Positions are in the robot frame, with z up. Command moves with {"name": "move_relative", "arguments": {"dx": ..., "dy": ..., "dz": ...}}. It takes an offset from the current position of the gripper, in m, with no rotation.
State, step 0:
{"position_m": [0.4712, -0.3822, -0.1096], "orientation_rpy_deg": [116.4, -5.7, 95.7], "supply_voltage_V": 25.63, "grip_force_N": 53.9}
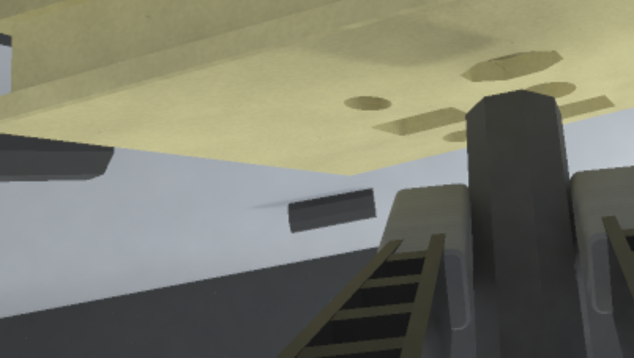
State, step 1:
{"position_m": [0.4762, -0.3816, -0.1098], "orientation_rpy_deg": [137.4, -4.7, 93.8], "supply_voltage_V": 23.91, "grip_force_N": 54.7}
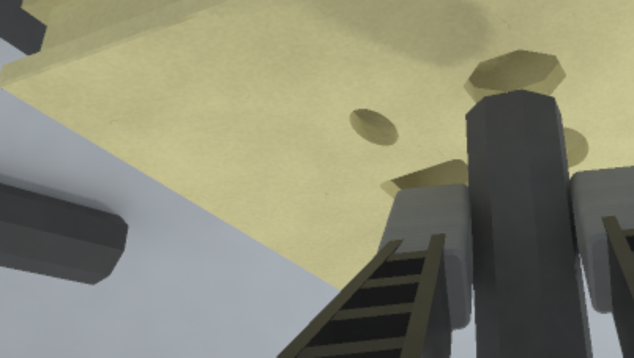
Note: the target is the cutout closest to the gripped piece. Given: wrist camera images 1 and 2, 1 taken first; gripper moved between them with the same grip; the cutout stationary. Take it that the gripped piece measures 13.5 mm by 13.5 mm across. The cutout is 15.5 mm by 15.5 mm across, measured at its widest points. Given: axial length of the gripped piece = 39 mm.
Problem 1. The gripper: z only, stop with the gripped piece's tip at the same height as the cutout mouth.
{"name": "move_relative", "arguments": {"dx": 0.0000, "dy": 0.0000, "dz": -0.0079}}
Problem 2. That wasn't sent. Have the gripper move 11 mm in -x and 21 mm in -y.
{"name": "move_relative", "arguments": {"dx": -0.0110, "dy": -0.0210, "dz": 0.0000}}
